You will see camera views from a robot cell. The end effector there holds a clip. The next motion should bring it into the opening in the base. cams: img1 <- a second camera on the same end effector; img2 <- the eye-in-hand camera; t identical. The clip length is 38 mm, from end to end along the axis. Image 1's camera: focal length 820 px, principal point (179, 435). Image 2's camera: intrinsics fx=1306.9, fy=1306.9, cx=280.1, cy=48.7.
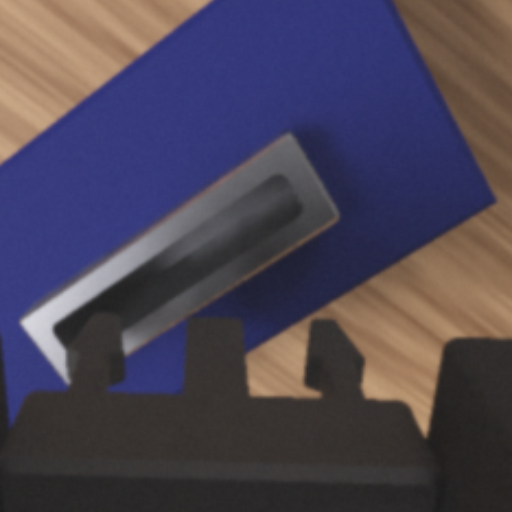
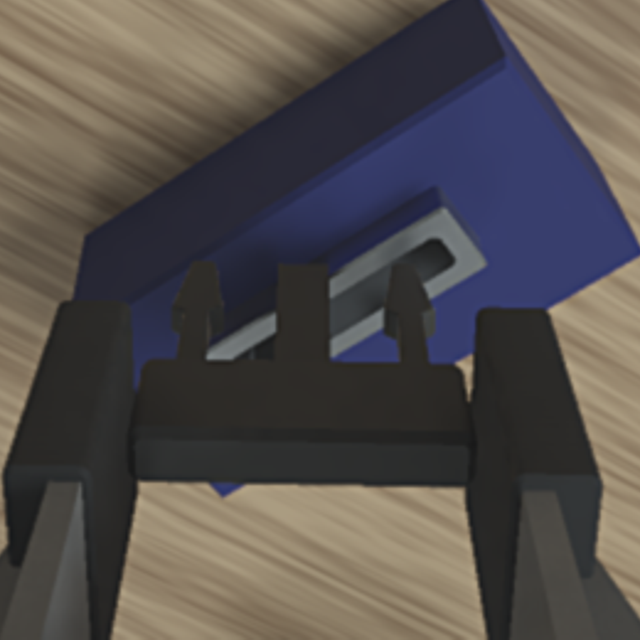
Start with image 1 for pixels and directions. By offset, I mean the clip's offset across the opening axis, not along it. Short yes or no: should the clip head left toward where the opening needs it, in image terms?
Yes

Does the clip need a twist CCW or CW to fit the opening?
It needs a 36° twist CCW.

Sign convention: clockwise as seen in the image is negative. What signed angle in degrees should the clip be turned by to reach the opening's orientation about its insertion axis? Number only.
36

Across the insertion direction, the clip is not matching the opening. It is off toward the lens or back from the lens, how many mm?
Back from the lens, 5.6 mm.

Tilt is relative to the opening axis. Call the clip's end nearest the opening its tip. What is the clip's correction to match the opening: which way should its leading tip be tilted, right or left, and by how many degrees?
Right, 4 degrees

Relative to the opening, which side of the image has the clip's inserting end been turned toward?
Left

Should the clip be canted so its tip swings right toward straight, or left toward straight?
Right

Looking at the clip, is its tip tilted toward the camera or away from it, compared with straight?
toward

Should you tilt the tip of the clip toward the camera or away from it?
away
